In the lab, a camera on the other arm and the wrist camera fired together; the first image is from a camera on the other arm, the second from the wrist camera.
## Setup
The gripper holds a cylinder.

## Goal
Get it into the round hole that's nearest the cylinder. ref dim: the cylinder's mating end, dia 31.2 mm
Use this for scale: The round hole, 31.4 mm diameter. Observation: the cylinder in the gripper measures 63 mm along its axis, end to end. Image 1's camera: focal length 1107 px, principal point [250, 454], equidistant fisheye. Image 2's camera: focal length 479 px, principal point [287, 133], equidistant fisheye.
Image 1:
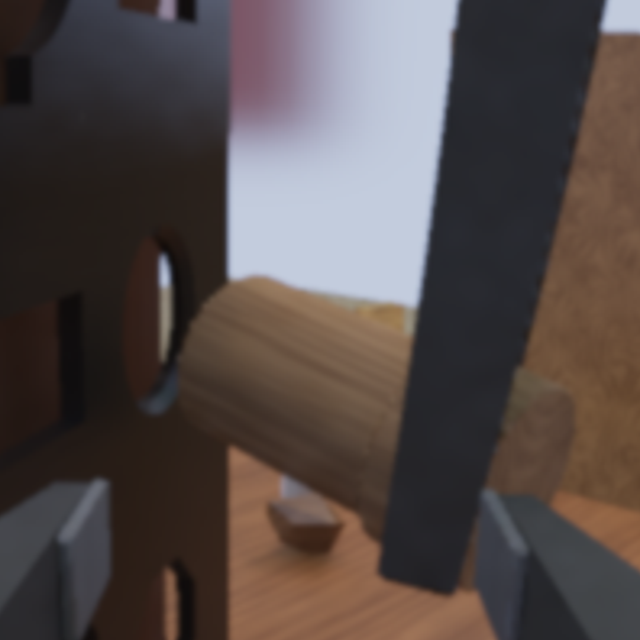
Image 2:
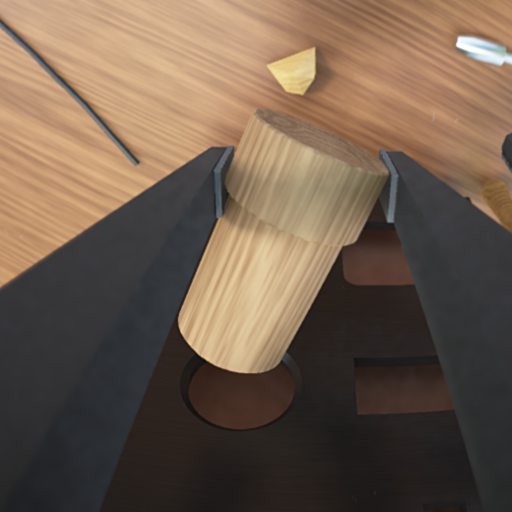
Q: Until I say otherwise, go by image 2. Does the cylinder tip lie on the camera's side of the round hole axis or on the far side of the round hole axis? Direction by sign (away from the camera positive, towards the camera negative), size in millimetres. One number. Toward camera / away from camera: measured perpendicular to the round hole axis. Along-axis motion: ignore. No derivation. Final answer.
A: 6.2
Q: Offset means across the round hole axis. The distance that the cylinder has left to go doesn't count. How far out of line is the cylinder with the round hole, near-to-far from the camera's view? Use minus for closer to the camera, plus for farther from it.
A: +6.2 mm
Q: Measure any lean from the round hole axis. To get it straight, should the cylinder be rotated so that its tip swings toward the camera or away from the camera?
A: Away from the camera
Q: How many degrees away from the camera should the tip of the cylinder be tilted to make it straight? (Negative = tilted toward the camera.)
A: 8°
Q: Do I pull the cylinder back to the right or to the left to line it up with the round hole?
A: right
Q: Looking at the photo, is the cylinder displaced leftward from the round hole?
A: Yes
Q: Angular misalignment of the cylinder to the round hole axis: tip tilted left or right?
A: Left
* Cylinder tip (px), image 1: [229, 350]
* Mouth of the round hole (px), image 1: [161, 319]
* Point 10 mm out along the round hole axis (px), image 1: [212, 322]
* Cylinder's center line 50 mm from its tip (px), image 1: [454, 459]
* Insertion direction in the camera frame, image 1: [-0.95, -0.10, 0.29]
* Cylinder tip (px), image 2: [228, 339]
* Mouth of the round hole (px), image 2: [240, 381]
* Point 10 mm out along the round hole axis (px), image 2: [238, 359]
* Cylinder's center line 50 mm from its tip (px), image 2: [301, 185]
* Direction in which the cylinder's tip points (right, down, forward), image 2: [-0.40, 0.90, 0.17]
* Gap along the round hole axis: 12.2 mm
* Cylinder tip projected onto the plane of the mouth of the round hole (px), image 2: [231, 365]
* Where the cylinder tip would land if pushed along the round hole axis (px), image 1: [168, 345]
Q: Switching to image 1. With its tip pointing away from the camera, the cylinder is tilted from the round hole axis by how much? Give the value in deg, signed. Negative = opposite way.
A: 20
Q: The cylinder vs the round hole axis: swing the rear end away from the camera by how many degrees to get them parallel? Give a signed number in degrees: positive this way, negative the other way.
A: 20
